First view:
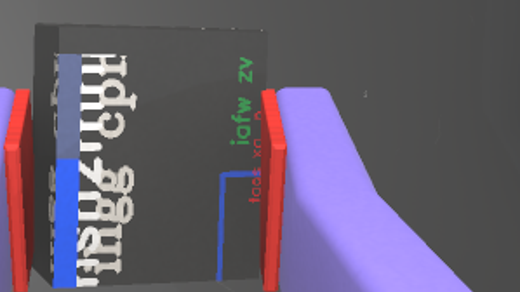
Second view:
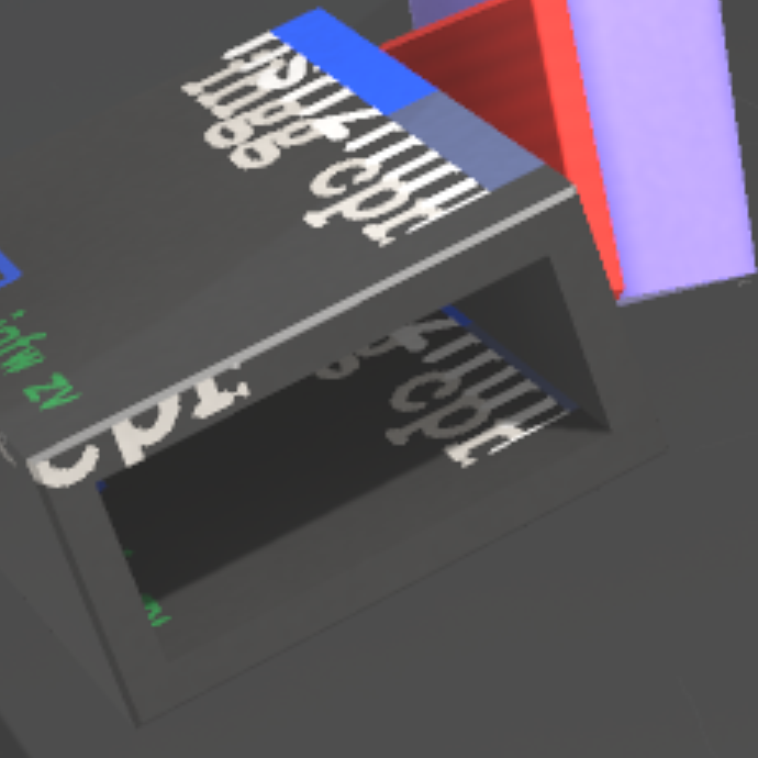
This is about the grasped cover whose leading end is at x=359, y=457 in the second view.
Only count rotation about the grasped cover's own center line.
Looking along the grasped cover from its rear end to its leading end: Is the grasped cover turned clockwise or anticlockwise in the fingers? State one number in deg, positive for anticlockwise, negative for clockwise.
-17

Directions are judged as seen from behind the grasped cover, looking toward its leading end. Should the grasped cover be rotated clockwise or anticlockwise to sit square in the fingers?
Anticlockwise

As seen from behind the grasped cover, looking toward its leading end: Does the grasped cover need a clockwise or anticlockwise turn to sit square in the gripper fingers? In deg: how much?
Anticlockwise, 17 deg
